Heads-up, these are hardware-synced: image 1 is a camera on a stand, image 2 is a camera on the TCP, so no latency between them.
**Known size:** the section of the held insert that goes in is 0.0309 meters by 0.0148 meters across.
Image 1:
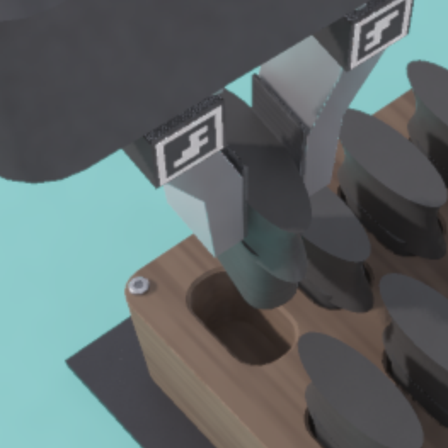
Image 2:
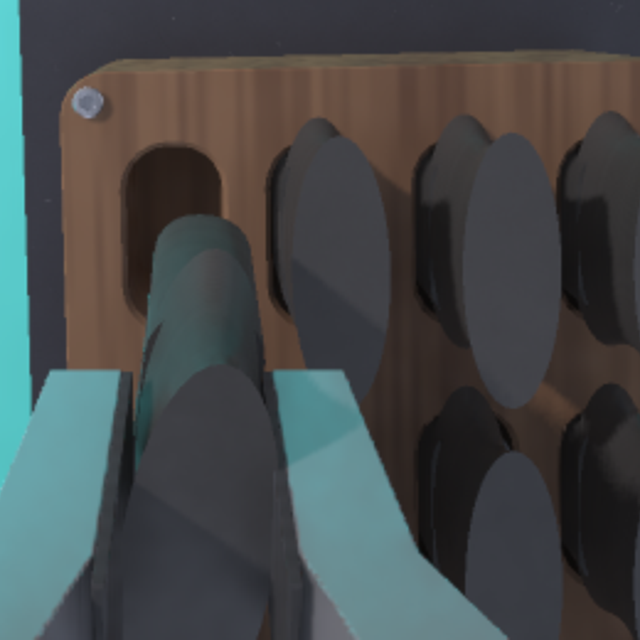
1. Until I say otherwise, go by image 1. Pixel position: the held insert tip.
(251, 261)

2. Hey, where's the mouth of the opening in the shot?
(241, 315)

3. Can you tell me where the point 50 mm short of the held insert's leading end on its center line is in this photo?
(252, 160)

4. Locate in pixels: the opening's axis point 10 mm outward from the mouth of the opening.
(237, 295)

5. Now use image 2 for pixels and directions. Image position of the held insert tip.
(195, 302)

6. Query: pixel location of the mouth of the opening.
(175, 238)

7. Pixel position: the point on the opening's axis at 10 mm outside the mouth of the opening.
(173, 253)

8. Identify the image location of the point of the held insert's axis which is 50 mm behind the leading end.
(196, 551)

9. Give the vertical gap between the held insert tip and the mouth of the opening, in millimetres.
25.8 mm

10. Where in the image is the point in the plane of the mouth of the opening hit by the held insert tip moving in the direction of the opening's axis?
(196, 256)

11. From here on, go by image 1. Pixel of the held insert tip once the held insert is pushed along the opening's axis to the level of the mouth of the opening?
(261, 315)

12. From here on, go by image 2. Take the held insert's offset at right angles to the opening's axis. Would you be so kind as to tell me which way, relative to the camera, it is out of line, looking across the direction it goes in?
Away from the camera

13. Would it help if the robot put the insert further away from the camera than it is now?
No

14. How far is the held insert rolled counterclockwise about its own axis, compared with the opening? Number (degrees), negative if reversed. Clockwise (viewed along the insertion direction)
-8

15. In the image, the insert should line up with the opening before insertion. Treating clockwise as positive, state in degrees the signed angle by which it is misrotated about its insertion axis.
+8°

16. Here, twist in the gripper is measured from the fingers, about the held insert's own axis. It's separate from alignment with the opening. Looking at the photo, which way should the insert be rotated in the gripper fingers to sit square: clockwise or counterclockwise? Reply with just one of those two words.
counterclockwise

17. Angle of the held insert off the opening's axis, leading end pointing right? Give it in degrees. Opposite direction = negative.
-1

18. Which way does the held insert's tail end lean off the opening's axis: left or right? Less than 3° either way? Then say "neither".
neither

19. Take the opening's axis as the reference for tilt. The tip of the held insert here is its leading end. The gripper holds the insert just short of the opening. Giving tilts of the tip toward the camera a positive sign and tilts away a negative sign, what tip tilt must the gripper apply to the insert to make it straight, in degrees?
-10°

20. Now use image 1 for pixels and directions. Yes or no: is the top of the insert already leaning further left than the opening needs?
no

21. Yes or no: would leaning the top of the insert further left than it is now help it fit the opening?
yes
